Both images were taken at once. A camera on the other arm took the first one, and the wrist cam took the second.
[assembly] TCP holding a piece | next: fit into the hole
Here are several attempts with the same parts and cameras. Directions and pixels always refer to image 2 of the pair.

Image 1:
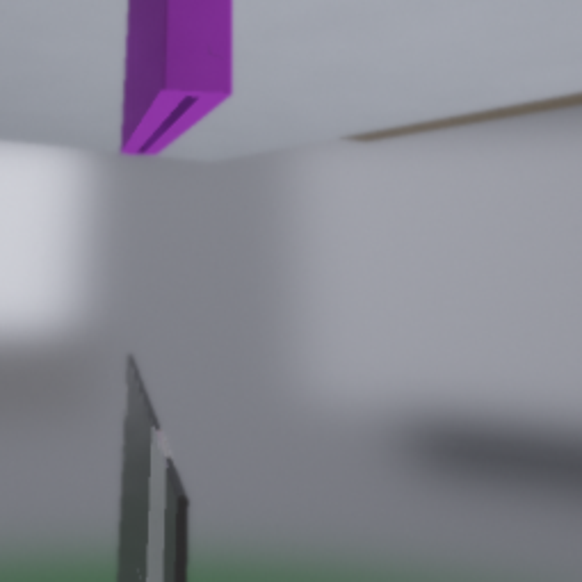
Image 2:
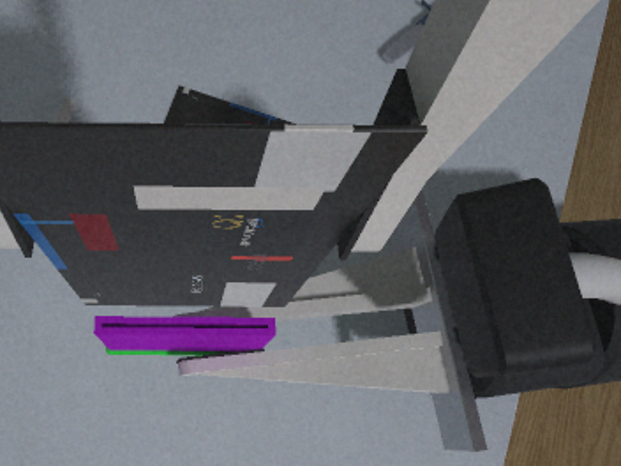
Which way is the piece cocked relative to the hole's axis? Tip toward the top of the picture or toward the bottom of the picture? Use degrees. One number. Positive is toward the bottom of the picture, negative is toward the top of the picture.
0

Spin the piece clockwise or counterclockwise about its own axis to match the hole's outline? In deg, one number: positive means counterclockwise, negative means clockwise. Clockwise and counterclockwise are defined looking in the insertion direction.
0

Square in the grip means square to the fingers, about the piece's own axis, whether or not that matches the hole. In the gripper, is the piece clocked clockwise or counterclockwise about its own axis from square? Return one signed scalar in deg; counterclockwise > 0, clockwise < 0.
0

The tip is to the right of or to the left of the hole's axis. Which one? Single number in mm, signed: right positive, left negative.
0.1

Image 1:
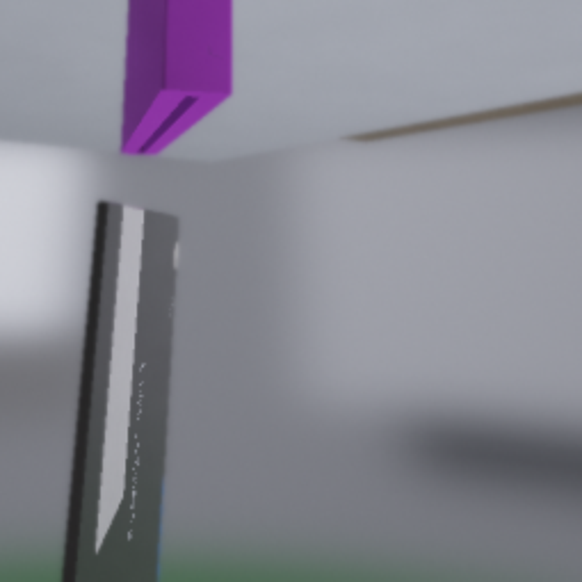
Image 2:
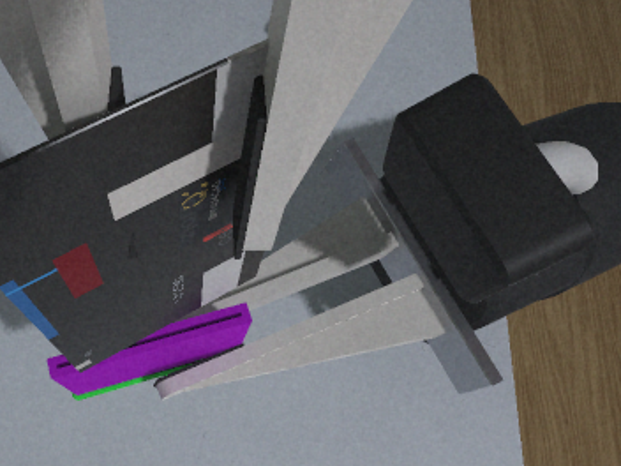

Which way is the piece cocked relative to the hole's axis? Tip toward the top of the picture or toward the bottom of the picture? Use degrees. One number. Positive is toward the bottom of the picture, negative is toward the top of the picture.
2

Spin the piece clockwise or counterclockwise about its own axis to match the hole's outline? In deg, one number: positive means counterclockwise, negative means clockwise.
-14

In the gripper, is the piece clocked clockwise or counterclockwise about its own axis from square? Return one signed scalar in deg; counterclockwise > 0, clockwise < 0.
30

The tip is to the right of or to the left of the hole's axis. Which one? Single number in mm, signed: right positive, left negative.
5.8

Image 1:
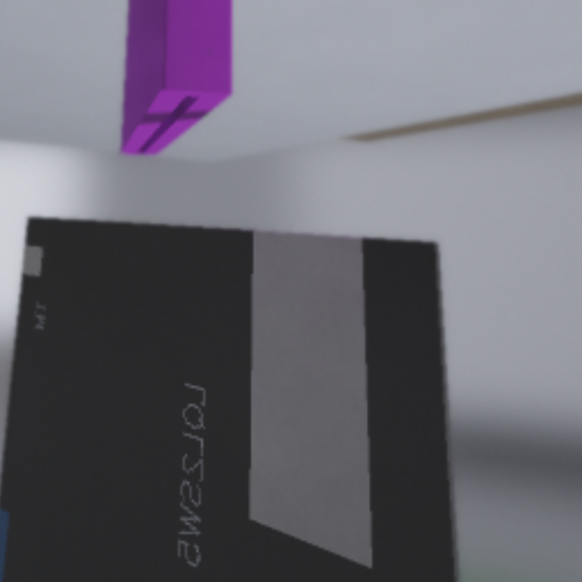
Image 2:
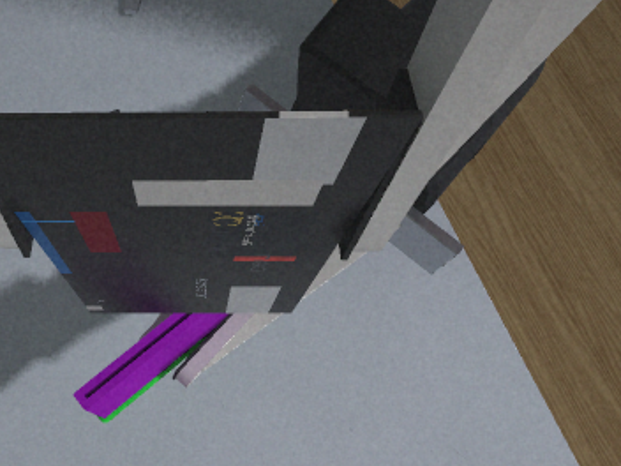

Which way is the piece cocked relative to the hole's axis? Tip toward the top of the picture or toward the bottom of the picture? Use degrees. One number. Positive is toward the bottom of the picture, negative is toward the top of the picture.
0

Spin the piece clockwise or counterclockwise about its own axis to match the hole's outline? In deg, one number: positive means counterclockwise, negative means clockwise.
40

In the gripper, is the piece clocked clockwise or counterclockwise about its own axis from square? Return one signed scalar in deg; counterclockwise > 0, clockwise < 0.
0

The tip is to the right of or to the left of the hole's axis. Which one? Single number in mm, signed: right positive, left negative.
8.4

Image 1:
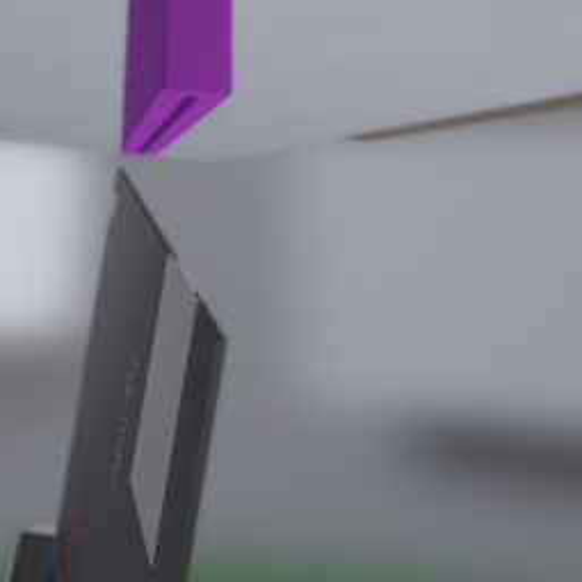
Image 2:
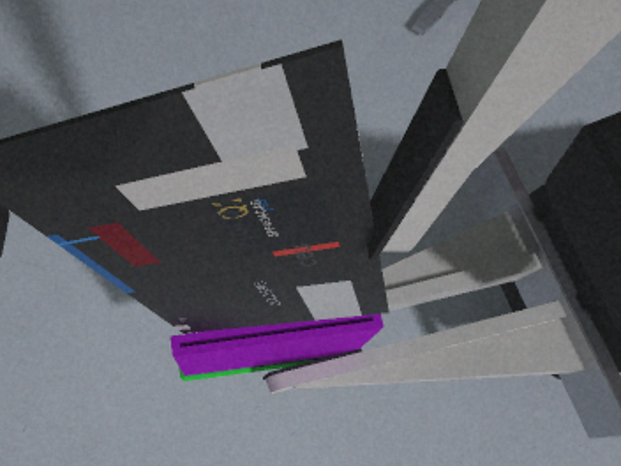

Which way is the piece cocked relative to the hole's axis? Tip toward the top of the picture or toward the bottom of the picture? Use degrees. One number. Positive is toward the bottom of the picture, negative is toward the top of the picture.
4

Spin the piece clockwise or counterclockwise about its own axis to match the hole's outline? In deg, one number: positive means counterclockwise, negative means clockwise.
7

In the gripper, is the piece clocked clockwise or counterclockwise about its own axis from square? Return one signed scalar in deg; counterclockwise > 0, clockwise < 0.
-1

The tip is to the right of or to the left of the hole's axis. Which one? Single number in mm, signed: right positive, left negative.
0.1

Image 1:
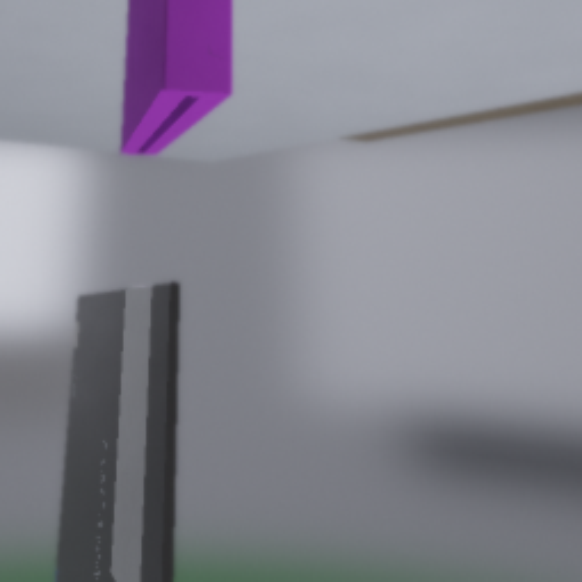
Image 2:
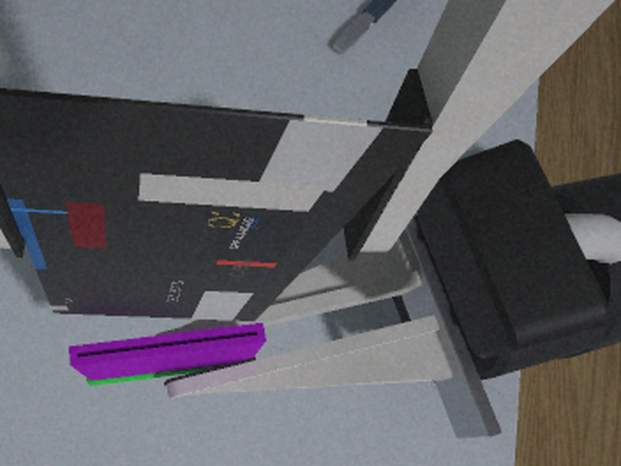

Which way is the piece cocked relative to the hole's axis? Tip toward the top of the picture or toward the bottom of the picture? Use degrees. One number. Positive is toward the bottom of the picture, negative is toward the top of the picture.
2

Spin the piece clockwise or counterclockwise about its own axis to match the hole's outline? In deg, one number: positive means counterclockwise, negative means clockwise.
8

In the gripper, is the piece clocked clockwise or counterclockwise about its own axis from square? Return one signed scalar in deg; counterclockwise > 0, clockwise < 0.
0

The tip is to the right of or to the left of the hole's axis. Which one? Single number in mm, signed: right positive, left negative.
-2.6
